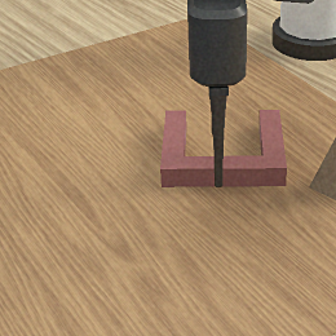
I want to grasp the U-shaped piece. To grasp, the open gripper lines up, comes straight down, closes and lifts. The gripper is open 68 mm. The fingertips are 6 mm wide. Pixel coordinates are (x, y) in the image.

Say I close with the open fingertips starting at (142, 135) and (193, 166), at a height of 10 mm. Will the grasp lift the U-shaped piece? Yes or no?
No
